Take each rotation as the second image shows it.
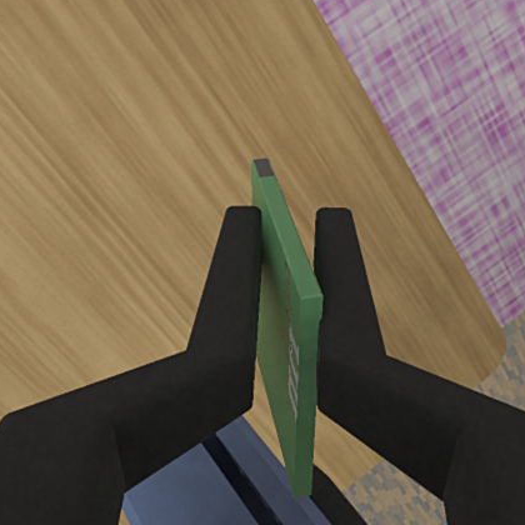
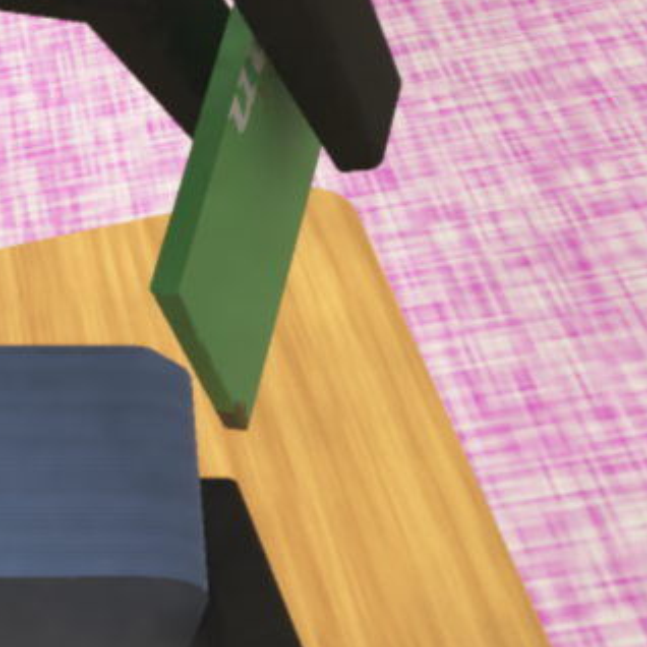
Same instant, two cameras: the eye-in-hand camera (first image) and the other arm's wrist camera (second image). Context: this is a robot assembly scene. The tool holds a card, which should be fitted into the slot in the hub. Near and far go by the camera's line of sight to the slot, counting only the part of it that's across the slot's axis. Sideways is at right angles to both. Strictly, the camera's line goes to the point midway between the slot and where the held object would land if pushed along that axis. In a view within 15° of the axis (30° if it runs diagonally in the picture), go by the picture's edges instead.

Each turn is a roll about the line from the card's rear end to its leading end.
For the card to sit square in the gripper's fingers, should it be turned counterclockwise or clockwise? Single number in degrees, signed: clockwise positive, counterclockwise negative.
-14
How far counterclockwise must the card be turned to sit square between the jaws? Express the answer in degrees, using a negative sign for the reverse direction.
14
